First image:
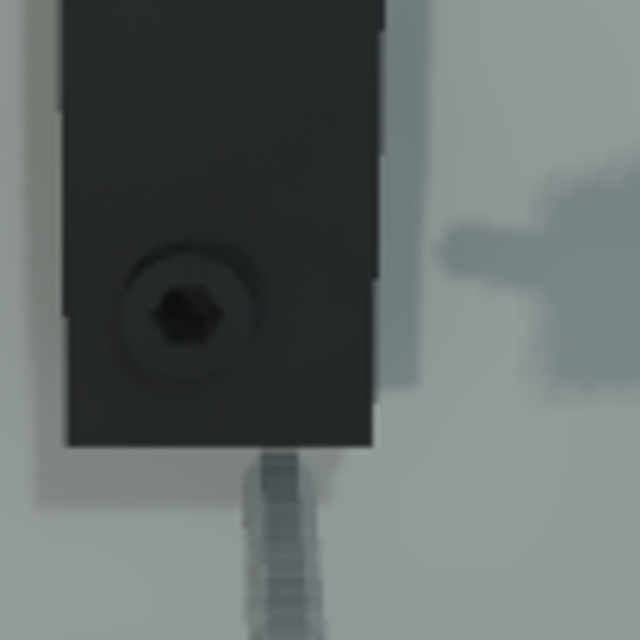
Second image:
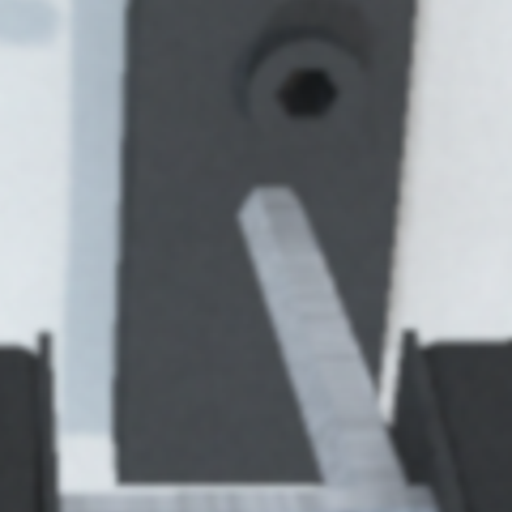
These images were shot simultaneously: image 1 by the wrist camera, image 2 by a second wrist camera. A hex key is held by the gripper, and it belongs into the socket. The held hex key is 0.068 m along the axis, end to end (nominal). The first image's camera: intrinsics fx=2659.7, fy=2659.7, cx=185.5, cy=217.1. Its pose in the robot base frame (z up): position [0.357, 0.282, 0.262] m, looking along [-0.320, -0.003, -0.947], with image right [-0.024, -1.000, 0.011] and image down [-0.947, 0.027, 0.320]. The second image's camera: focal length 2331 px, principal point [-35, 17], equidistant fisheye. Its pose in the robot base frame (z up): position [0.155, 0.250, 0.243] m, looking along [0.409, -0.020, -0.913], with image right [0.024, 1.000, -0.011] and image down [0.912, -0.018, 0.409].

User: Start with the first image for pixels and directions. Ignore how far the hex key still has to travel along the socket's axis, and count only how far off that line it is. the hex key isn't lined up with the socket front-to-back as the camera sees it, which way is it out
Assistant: back, away from the camera

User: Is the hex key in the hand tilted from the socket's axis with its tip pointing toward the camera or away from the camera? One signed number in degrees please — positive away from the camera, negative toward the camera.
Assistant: -9
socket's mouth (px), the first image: [187, 317]
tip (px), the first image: [277, 474]
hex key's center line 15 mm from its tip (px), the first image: [283, 575]
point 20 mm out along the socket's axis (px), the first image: [190, 395]
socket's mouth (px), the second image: [307, 94]
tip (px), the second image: [271, 213]
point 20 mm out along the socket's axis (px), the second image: [331, 182]
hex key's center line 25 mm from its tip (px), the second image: [307, 313]
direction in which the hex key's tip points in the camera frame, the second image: [0.00, -0.26, 0.96]
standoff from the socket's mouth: 31.3 mm
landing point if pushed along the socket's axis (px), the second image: [240, 71]
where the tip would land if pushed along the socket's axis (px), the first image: [263, 343]

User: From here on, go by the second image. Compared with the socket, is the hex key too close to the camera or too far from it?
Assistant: Too close

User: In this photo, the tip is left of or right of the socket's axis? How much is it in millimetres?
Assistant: left, 6.4 mm

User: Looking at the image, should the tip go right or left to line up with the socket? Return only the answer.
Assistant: right
